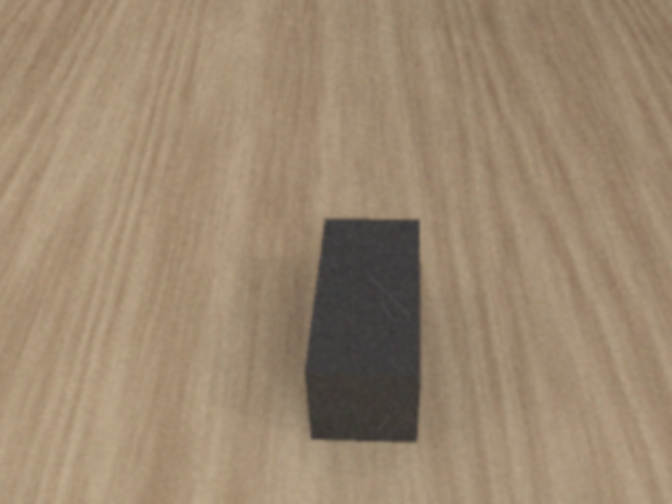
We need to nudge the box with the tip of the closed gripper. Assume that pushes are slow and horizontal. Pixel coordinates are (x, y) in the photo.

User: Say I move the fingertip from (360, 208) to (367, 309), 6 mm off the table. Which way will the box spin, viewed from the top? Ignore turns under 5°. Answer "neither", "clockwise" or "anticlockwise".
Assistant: neither
